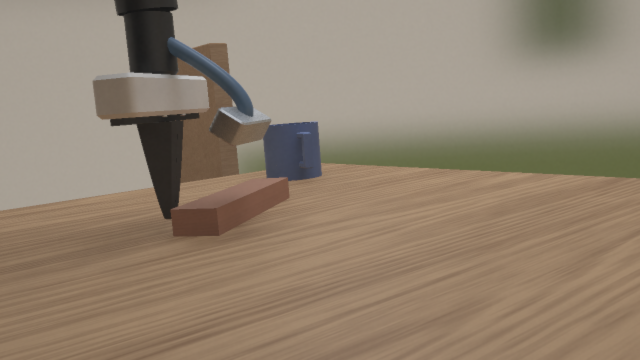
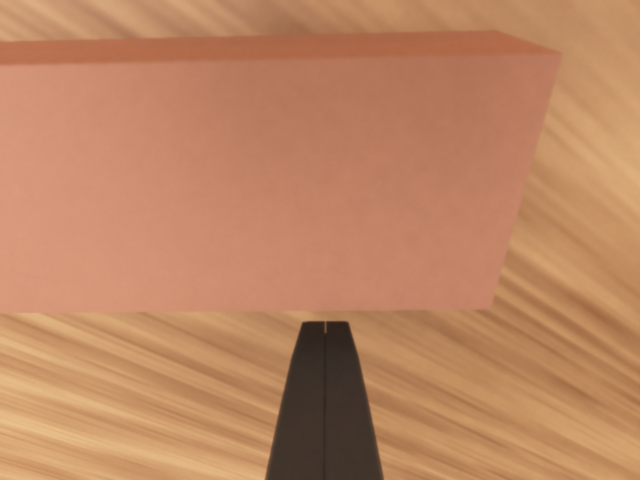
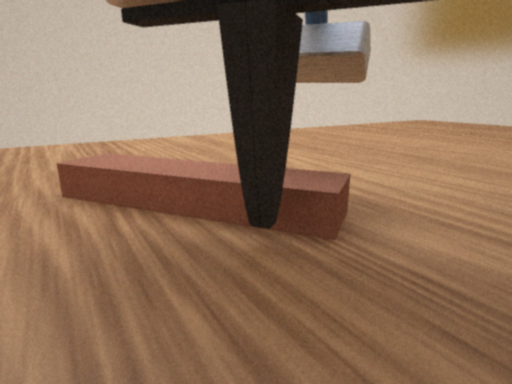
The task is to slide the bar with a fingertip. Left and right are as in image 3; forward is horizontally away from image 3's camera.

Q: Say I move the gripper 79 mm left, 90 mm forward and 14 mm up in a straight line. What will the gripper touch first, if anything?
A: The bar
